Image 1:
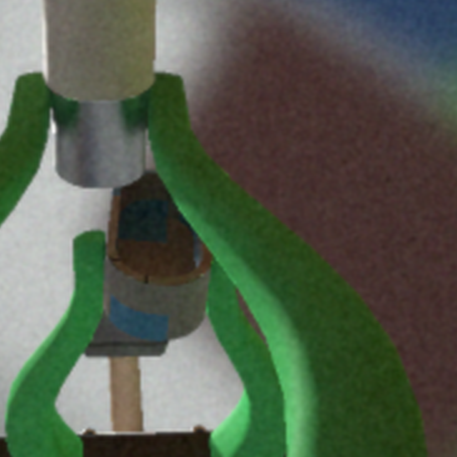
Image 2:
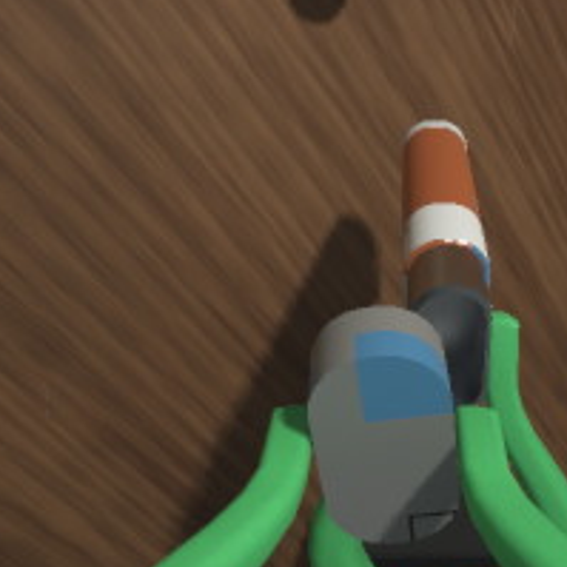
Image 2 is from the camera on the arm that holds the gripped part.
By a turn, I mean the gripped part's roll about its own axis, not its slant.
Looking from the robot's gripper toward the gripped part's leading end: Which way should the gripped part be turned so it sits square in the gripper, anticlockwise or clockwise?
clockwise

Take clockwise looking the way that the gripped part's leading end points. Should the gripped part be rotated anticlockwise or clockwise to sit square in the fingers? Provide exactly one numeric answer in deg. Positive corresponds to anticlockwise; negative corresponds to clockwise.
-6

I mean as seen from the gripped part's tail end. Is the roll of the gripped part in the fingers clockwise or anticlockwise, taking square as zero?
anticlockwise

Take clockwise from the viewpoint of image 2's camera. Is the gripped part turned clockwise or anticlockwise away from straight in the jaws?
anticlockwise

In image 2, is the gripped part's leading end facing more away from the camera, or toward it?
away
